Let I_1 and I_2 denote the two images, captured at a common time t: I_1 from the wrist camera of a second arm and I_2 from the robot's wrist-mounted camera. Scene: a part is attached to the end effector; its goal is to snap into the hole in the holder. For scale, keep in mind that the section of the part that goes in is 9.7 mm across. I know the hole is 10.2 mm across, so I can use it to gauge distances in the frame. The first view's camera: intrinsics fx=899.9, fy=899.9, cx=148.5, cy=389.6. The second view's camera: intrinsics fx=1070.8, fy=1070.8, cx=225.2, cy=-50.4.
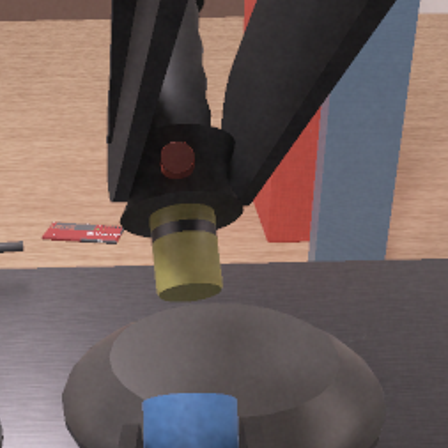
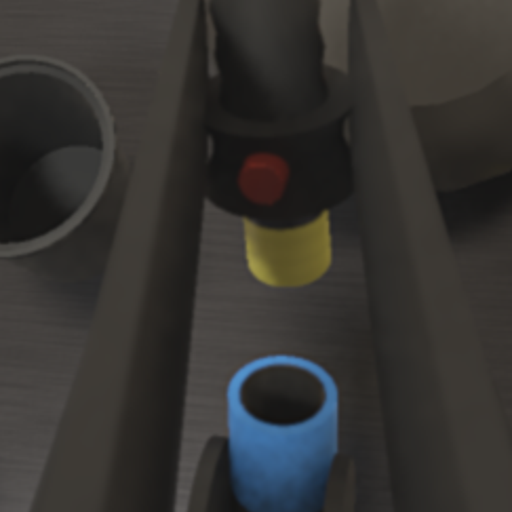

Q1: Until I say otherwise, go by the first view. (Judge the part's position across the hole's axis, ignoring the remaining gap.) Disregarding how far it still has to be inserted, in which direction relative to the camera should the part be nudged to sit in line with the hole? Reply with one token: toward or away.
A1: toward

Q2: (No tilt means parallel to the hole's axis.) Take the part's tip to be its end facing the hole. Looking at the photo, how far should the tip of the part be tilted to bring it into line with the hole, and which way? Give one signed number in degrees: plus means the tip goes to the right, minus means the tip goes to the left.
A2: -4.1°

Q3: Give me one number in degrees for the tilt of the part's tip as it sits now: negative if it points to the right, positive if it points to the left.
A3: -4.1°

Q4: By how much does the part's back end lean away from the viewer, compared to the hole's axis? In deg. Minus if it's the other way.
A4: -0.9

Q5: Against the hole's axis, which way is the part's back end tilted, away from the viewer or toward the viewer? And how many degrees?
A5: toward, 0.9 degrees
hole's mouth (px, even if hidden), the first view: (189, 401)
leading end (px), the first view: (190, 292)
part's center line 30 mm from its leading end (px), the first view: (169, 104)
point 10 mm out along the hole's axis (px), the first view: (187, 332)
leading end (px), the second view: (289, 262)
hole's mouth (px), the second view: (282, 393)
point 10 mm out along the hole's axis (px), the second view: (281, 324)
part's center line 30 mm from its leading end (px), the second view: (267, 28)
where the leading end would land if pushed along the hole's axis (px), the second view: (291, 378)
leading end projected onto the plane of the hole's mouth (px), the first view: (194, 405)
